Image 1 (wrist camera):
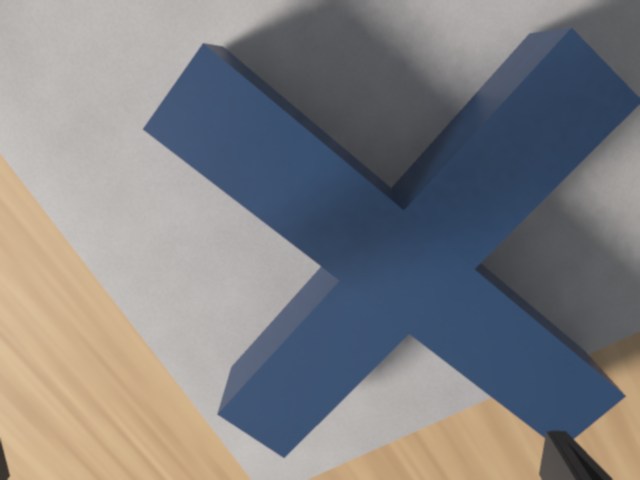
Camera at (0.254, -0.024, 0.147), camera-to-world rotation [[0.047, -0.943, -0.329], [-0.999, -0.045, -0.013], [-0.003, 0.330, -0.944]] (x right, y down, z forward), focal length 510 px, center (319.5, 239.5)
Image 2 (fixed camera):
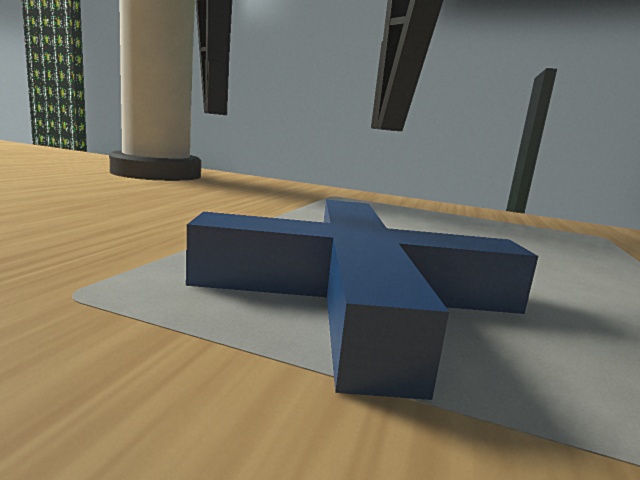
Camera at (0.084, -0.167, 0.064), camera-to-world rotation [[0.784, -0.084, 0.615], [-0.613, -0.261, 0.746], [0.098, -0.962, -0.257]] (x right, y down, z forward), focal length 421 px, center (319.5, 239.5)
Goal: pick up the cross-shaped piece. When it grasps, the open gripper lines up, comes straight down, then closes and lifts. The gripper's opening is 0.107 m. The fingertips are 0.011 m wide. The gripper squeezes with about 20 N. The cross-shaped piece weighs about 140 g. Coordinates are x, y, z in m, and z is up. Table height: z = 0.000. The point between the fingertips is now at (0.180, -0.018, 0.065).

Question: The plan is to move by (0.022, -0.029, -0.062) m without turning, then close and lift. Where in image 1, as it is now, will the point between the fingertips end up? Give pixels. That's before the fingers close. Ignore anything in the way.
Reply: (390, 248)

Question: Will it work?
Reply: Yes.
